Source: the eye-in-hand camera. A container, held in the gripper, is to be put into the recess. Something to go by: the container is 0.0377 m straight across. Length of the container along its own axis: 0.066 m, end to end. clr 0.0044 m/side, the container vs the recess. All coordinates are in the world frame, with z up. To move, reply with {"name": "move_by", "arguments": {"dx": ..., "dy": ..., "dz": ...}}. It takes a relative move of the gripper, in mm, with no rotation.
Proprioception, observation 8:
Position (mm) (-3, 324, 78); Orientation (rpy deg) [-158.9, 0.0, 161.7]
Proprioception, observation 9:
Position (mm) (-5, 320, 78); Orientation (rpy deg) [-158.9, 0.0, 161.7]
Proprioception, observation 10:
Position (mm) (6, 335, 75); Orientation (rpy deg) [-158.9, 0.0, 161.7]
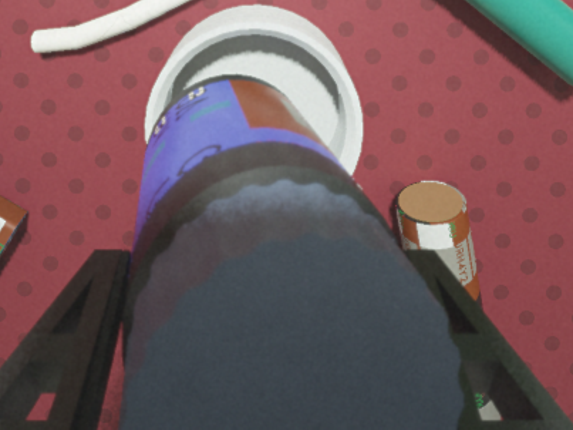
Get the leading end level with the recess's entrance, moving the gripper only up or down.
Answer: {"name": "move_by", "arguments": {"dx": 0, "dy": 0, "dz": -8}}
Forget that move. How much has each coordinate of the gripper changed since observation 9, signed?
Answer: (11, 15, -3)
